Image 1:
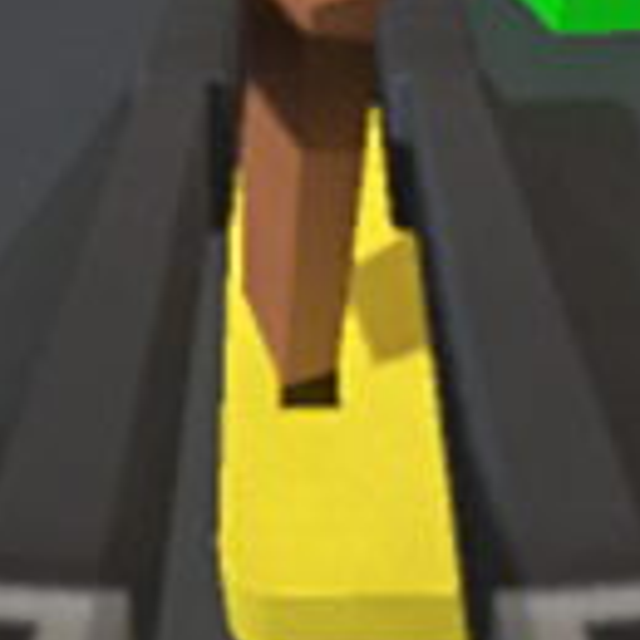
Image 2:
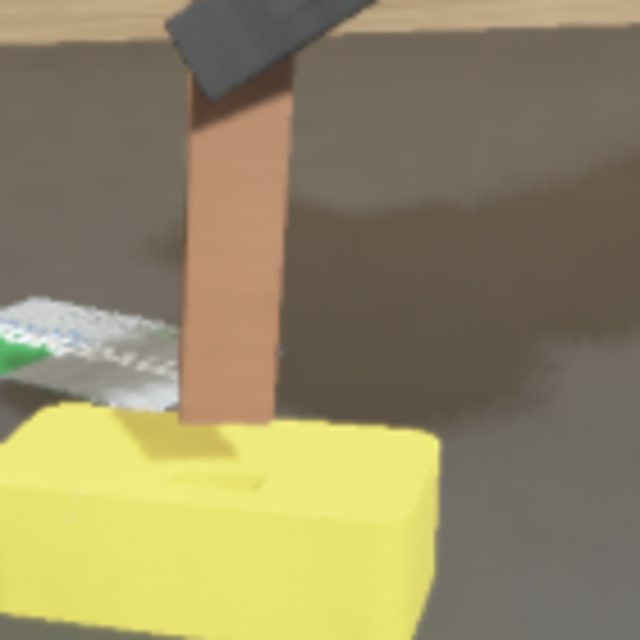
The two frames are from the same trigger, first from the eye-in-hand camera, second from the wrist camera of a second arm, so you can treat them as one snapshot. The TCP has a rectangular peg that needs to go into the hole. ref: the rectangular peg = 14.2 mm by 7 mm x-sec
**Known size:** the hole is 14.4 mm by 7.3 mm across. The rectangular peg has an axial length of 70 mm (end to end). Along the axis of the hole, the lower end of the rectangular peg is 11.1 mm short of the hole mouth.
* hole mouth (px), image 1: (311, 356)
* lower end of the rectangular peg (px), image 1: (289, 326)
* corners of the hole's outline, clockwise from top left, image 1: (281, 306), (340, 306), (342, 407), (279, 407)
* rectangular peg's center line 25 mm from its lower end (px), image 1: (296, 217)
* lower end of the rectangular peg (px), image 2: (224, 418)
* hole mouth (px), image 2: (216, 477)
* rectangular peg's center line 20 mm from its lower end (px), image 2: (230, 291)
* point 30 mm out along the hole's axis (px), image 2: (212, 293)
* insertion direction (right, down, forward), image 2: [0.05, 0.91, 0.40]
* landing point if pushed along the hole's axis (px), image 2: (225, 484)
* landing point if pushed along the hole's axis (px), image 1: (290, 371)
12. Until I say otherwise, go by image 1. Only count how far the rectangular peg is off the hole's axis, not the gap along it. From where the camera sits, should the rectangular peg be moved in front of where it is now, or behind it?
behind
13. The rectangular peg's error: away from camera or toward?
Toward the camera.
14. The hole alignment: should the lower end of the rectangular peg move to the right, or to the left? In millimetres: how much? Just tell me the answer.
2.5 mm right
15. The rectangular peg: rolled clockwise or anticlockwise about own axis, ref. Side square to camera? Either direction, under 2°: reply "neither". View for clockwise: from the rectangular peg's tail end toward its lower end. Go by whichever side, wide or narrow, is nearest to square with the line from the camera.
anticlockwise
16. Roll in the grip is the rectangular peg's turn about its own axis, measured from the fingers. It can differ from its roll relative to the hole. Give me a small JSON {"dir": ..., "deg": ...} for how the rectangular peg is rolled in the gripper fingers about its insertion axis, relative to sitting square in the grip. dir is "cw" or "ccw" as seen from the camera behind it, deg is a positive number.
{"dir": "ccw", "deg": 21}
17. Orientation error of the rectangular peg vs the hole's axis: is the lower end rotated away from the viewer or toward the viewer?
away
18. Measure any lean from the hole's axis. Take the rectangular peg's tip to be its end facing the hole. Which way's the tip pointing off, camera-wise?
Away from the camera.
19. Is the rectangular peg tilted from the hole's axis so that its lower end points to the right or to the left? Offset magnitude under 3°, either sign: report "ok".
ok
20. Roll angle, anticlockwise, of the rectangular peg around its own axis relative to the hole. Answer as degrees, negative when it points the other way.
21
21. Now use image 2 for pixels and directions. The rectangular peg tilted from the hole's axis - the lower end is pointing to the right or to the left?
left
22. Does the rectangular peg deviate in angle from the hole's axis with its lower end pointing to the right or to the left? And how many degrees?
4° left
